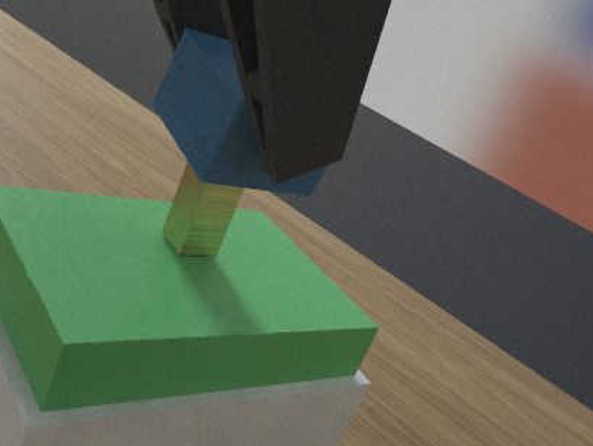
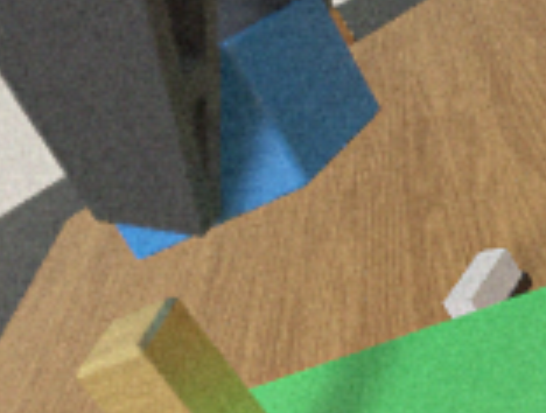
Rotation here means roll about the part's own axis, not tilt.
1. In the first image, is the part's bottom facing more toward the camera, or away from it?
Away
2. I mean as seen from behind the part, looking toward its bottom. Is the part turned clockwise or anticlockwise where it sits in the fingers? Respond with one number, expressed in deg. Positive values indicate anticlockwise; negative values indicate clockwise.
3
